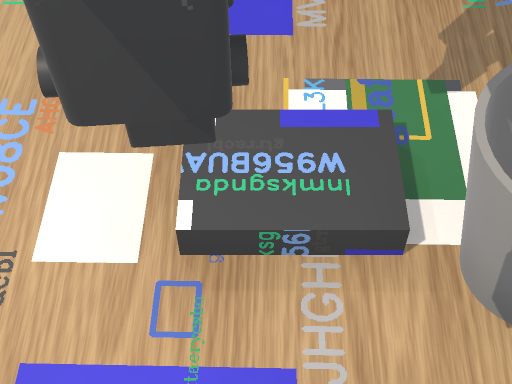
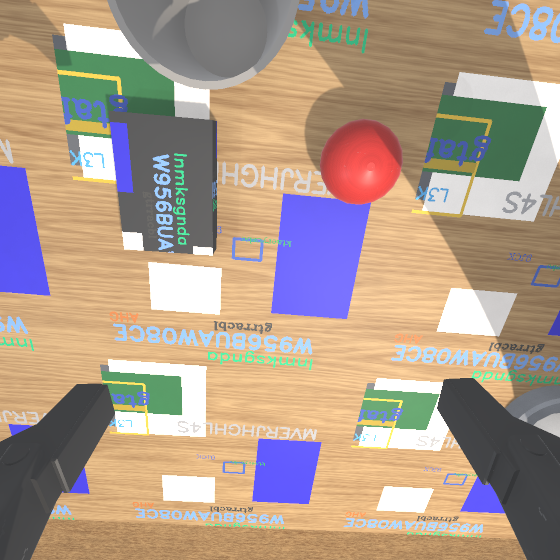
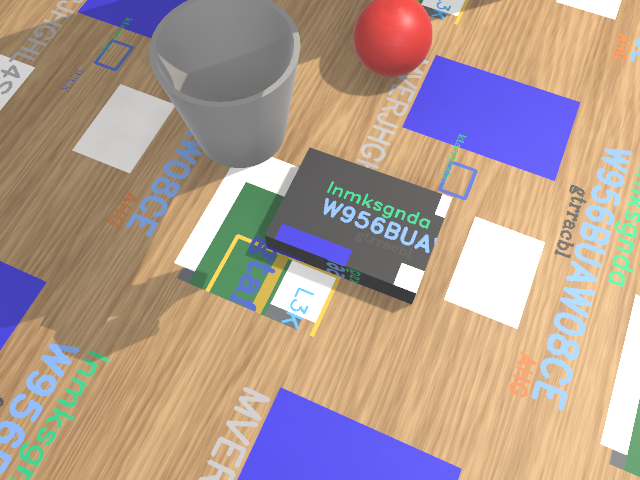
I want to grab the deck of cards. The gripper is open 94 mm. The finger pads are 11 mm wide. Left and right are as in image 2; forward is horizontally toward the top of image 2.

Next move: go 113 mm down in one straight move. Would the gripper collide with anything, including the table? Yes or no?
No
